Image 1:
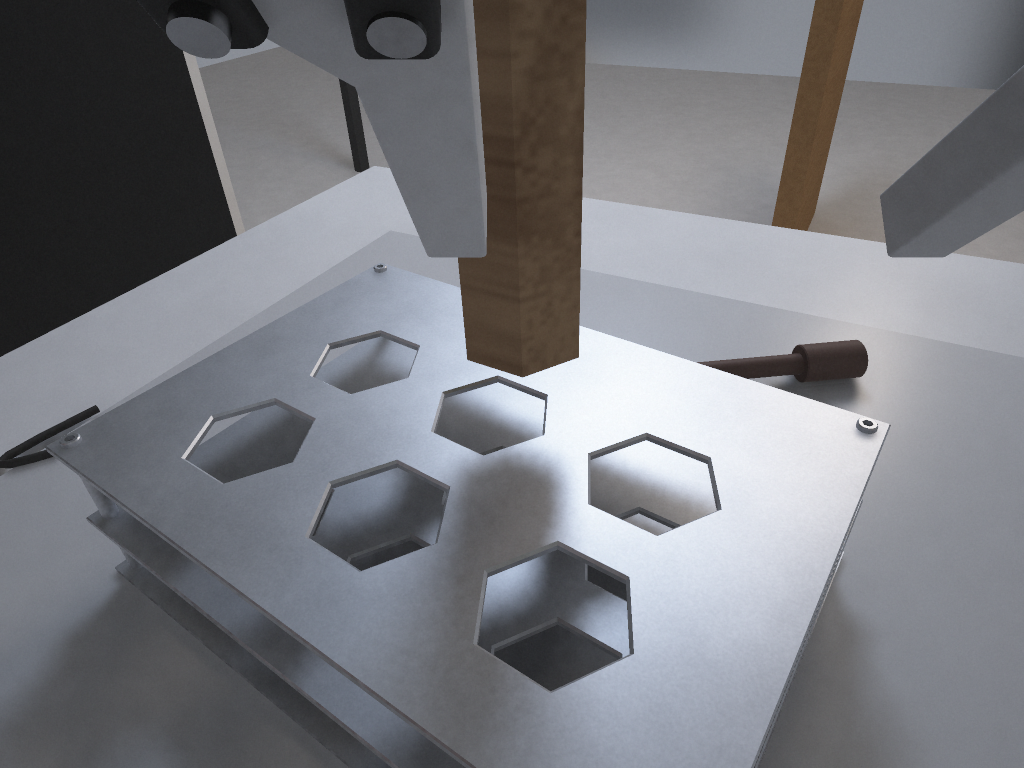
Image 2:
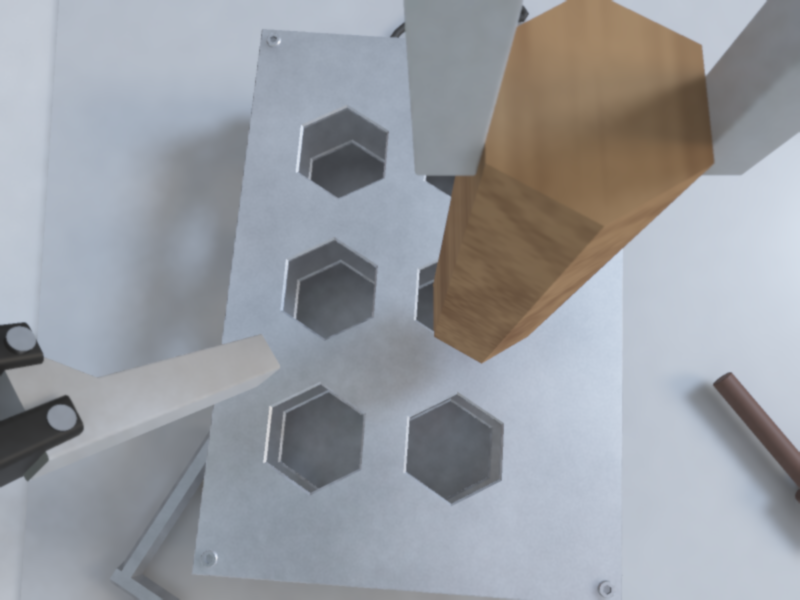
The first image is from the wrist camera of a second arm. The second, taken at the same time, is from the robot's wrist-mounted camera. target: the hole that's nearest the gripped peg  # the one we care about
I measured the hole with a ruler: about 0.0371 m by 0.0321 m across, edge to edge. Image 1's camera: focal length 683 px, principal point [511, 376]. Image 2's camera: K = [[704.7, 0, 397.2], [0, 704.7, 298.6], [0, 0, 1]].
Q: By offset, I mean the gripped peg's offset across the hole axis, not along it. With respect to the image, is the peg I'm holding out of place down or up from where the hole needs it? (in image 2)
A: down
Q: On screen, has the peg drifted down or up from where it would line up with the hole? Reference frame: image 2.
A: Down
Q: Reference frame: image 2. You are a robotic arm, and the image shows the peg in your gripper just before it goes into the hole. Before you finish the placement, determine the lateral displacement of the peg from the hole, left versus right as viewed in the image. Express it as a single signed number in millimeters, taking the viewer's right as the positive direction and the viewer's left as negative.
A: +3 mm
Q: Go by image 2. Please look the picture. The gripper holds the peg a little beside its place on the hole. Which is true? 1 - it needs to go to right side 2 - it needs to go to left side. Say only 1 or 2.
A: 2
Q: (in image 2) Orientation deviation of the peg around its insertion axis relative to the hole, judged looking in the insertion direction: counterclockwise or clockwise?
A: counterclockwise
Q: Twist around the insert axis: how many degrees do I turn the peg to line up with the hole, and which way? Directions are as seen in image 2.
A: 4°, clockwise
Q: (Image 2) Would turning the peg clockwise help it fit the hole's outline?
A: Yes.
